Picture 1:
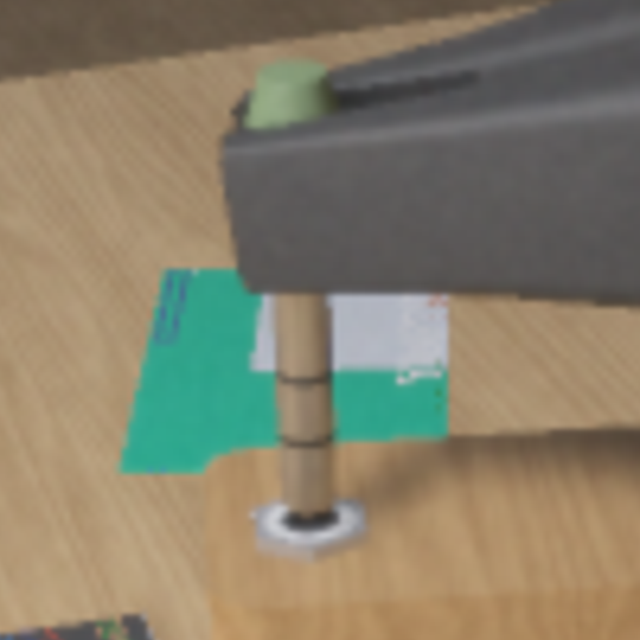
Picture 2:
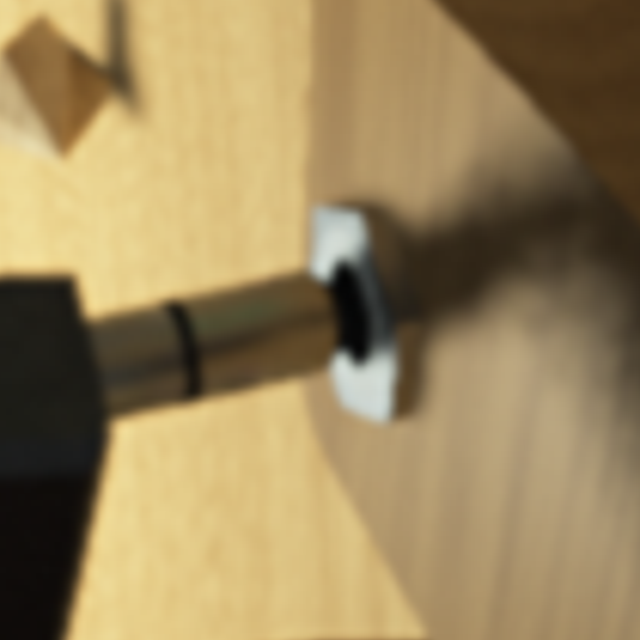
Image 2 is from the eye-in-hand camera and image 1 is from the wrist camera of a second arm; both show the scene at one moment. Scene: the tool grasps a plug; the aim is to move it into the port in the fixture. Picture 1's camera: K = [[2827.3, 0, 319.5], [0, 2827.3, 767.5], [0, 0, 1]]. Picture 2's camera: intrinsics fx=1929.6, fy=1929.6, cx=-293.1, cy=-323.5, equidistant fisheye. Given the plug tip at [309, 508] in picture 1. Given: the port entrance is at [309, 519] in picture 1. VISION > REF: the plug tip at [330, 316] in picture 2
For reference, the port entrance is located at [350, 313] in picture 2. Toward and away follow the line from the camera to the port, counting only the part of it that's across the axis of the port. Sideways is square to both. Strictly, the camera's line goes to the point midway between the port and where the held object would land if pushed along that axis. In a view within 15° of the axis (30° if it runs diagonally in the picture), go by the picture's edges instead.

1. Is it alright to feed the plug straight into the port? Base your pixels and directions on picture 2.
Yes. It's lined up and straight, so guide it straight in.
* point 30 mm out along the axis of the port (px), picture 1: [297, 269]
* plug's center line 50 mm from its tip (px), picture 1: [292, 75]
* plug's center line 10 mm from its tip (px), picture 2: [167, 354]
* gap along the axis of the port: 1.3 mm
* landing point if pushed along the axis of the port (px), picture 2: [351, 311]
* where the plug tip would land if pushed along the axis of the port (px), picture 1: [309, 518]
